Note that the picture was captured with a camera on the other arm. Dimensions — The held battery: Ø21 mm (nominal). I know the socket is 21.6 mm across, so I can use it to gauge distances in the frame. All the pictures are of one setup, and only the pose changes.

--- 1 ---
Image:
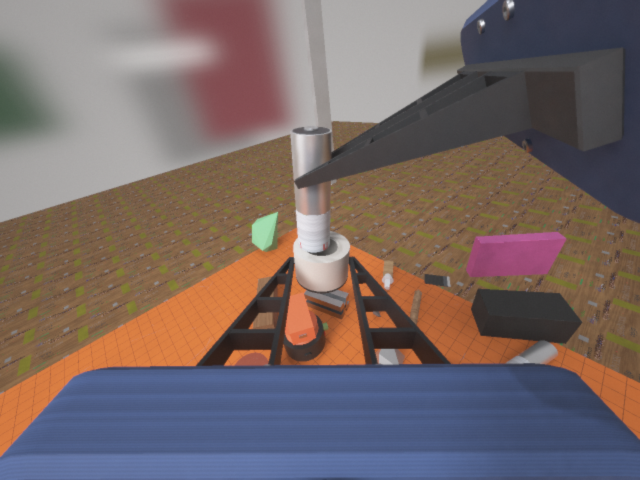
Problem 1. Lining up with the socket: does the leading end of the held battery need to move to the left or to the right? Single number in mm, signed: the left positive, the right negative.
-5
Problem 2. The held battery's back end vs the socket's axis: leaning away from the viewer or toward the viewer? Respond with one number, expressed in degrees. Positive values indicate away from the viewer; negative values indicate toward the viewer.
-0.5
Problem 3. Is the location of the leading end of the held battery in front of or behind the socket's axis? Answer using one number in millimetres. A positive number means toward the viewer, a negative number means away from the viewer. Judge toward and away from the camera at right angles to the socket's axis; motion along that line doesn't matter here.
-2
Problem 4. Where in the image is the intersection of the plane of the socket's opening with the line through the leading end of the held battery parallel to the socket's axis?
(314, 243)
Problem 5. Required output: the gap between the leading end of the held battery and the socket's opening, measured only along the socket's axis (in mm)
0

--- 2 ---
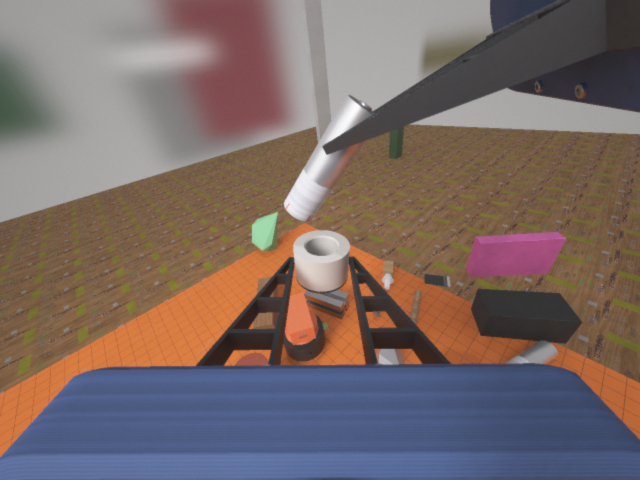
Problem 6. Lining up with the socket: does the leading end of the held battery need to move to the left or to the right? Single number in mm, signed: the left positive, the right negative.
-14
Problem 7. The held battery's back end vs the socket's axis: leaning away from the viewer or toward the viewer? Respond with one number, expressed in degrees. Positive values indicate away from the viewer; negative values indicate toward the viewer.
-6.9
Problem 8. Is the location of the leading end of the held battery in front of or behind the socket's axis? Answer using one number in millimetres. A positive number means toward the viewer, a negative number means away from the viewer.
-11
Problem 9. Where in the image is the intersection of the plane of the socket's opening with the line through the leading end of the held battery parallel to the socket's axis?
(300, 236)
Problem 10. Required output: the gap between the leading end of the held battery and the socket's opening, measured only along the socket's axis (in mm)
21

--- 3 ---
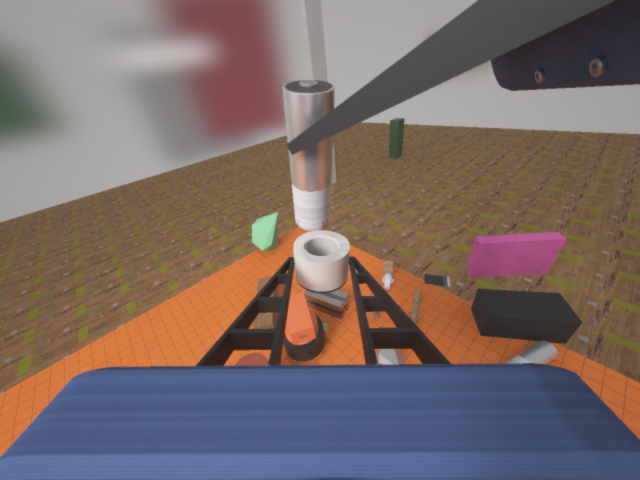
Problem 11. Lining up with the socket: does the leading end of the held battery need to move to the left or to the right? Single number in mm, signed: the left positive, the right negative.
-5
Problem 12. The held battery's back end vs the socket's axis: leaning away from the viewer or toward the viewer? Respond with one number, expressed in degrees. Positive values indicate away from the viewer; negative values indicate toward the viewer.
-11.2
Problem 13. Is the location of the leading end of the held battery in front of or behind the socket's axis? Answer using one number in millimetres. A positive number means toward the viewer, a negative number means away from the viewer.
2
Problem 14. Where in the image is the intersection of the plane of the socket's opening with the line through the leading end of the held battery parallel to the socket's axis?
(313, 247)
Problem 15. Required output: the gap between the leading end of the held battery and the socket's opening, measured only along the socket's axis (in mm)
21

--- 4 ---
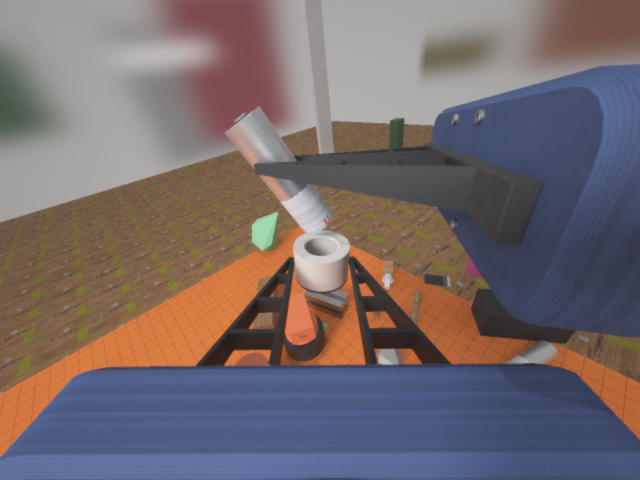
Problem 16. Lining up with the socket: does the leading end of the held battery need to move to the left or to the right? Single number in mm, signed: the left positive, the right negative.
-2
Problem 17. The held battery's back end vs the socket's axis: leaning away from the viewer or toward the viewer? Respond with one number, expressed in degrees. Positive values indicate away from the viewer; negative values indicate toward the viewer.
-2.3
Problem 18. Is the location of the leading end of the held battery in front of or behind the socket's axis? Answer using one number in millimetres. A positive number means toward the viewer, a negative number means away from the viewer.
-1
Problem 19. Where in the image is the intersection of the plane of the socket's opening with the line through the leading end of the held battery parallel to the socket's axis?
(319, 243)
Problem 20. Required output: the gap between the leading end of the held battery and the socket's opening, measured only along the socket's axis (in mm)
16

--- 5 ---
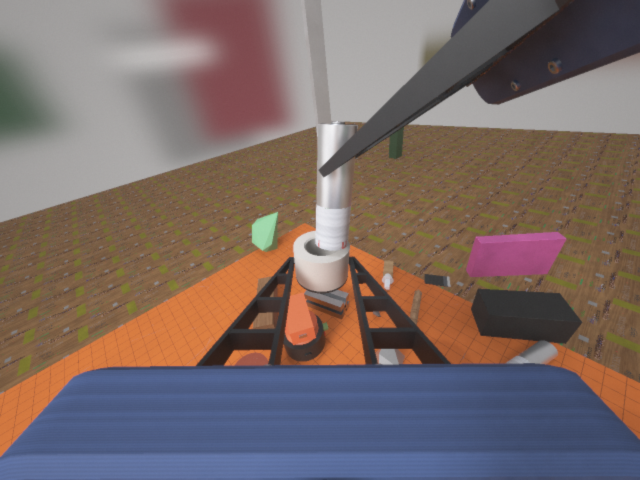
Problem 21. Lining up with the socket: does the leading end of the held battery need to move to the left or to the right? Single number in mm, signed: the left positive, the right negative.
7
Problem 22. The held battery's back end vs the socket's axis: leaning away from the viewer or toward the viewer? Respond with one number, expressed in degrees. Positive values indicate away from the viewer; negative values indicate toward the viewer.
8.8
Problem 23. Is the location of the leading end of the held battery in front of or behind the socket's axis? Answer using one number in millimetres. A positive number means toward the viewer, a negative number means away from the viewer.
1
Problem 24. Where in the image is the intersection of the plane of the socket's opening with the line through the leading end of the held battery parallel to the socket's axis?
(331, 246)
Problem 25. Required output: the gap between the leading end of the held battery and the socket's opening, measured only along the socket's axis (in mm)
2

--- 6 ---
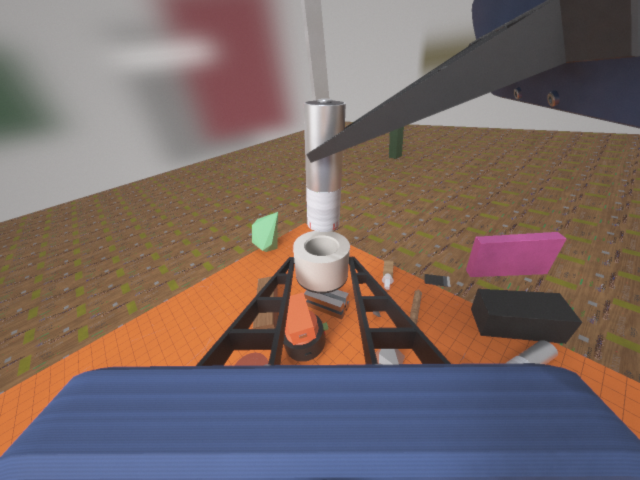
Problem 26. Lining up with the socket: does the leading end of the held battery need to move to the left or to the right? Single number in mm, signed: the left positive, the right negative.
1
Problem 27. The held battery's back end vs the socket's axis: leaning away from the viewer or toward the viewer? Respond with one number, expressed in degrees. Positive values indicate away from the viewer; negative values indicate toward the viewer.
-0.9
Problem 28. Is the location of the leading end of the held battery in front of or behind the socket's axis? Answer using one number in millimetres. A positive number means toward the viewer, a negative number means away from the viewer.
-8
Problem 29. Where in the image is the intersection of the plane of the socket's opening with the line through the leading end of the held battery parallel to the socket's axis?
(323, 238)
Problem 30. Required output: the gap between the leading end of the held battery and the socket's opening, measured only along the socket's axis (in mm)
12

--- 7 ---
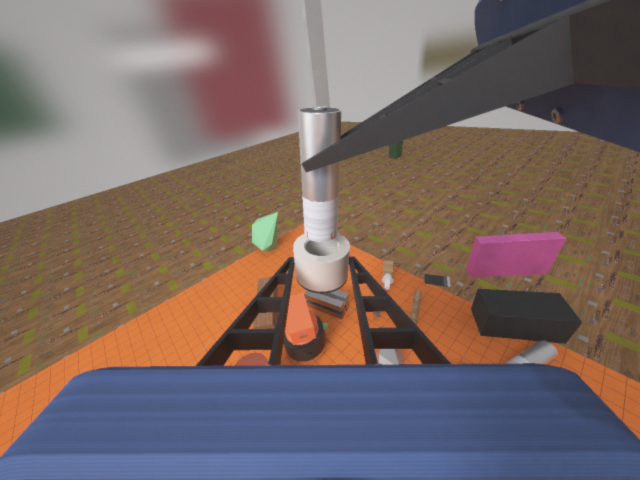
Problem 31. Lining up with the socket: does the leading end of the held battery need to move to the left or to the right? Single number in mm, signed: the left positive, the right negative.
0
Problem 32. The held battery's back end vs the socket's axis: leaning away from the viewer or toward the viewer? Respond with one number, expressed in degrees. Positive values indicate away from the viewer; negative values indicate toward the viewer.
0.0
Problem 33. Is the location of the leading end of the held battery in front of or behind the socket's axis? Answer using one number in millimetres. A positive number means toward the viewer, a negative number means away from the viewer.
0
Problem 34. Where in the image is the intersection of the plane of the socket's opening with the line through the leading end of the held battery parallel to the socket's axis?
(321, 245)
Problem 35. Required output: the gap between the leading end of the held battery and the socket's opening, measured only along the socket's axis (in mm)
9

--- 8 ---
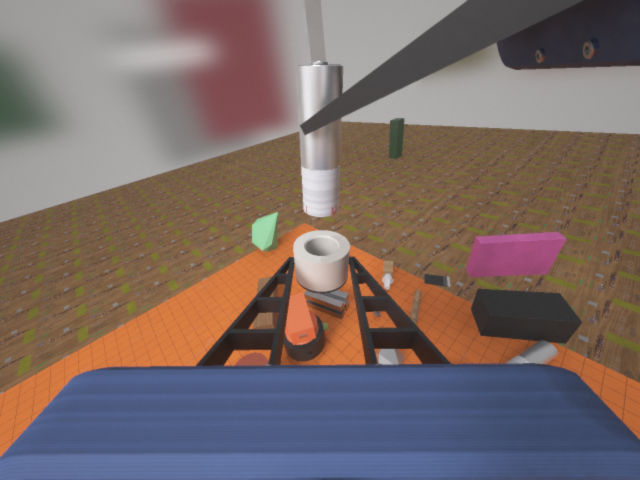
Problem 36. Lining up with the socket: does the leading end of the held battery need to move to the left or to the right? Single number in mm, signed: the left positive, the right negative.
0
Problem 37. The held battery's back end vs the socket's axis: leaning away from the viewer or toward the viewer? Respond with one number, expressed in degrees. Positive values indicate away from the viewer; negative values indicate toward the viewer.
0.0
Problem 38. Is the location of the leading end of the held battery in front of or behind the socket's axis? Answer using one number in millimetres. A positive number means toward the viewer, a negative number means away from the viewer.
0
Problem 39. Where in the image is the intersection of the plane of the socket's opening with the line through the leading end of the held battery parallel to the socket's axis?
(321, 245)
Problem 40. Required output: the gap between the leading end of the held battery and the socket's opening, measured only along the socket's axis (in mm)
27
